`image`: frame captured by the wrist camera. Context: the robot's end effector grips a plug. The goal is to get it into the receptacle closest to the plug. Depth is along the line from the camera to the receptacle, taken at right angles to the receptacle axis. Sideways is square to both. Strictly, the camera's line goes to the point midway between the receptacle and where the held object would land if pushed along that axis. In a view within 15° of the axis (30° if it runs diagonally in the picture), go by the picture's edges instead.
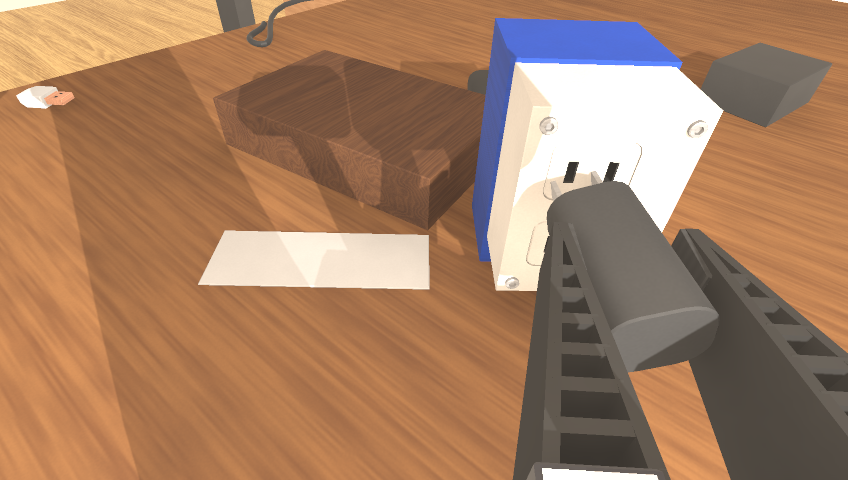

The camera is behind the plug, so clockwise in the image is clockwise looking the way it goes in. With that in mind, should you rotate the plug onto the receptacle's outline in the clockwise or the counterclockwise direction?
Rotate it in the clockwise direction.

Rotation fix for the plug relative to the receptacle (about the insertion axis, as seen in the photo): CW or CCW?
CW

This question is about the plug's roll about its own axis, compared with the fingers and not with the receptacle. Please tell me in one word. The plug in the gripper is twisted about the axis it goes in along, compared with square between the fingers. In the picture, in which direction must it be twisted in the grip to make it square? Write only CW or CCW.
CW

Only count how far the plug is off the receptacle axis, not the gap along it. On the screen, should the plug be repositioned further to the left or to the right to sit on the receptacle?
It should be repositioned further to the right.

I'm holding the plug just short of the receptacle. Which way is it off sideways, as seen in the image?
Left.

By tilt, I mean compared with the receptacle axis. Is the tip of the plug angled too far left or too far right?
Too far left

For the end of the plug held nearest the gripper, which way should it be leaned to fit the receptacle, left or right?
left

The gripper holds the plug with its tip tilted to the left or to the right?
The tip is tilted to the left.
